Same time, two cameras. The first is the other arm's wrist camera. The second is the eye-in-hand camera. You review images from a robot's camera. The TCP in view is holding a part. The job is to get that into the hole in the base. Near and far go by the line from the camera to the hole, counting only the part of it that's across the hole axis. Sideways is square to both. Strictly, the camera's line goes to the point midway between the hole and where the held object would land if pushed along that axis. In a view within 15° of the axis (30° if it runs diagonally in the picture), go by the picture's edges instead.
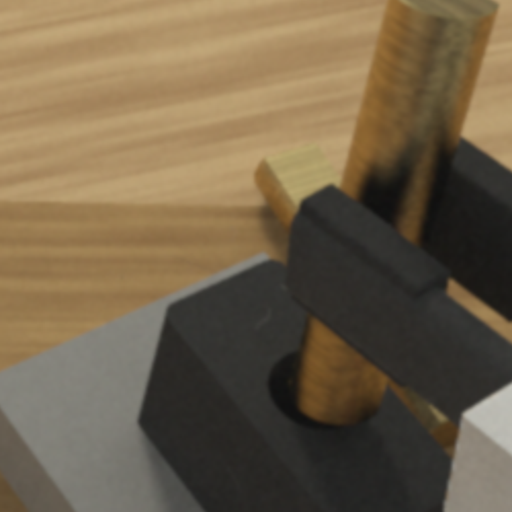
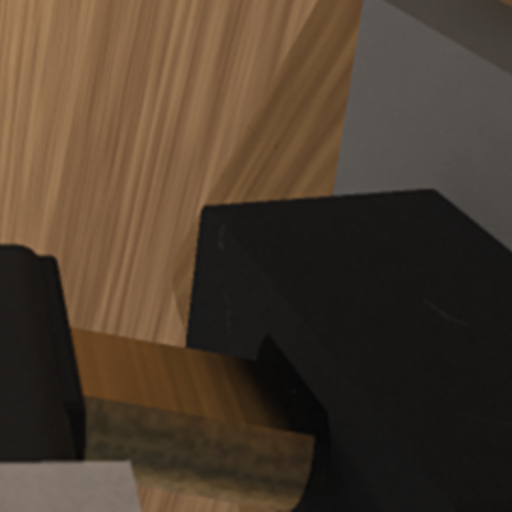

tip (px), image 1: (333, 397)
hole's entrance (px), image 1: (317, 389)
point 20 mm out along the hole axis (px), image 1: (344, 319)
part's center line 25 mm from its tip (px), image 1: (366, 281)
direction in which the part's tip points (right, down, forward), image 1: [-0.05, 0.74, 0.68]
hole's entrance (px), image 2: (290, 408)
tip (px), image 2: (289, 434)
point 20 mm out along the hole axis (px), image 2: (128, 427)
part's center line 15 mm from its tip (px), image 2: (160, 411)
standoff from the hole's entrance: 2.2 mm
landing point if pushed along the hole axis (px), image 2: (307, 432)
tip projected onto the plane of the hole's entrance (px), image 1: (330, 405)
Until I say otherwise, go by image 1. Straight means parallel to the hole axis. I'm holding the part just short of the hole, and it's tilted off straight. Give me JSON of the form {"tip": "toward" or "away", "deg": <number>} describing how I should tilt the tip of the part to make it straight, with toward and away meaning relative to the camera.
{"tip": "away", "deg": 15}
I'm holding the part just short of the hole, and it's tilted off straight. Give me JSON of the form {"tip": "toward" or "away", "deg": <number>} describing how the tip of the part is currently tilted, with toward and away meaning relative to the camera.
{"tip": "toward", "deg": 15}
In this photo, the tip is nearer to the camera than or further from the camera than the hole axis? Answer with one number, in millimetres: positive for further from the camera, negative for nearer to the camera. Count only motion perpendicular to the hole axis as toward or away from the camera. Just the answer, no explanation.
-2.3
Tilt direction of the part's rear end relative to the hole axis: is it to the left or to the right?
left
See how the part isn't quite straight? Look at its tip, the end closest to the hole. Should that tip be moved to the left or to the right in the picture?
Left
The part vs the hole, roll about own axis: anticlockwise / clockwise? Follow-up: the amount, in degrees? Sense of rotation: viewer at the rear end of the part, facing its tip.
4 degrees anticlockwise
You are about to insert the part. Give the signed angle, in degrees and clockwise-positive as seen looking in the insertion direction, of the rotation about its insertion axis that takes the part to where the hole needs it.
+4°
